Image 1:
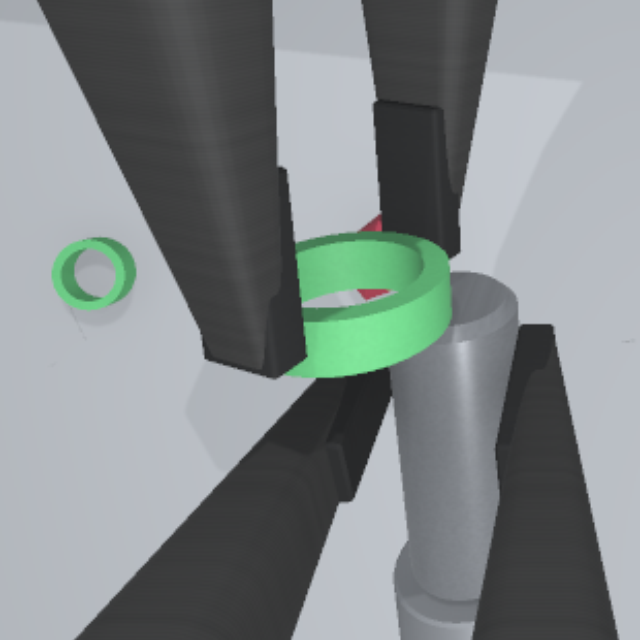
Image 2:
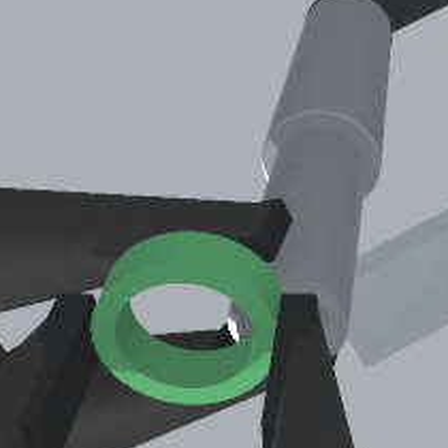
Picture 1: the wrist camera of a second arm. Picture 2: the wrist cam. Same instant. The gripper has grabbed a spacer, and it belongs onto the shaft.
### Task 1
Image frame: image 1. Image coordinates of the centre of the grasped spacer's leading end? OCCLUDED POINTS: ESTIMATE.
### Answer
(350, 322)
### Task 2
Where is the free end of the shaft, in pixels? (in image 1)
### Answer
(451, 297)
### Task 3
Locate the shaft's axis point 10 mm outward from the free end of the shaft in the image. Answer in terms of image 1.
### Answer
(447, 244)
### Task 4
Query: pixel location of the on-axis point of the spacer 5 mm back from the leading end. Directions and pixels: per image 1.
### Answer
(348, 293)
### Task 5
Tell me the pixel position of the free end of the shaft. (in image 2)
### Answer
(286, 331)
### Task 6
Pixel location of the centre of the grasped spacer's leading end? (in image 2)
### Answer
(196, 301)
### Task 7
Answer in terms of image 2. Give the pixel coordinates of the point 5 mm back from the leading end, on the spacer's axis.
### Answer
(190, 321)
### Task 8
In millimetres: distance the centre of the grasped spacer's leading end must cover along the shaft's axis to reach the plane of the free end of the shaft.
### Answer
1.9 mm
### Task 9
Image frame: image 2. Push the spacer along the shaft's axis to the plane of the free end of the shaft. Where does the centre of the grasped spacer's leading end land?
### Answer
(199, 294)
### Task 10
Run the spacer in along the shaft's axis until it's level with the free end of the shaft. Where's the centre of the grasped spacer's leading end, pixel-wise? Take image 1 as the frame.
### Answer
(351, 333)
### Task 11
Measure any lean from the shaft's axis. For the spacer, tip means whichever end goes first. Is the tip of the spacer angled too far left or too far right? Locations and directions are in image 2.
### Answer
Too far left
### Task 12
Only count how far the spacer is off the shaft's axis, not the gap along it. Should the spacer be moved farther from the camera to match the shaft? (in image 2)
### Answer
Yes
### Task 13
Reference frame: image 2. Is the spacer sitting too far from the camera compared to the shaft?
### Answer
No
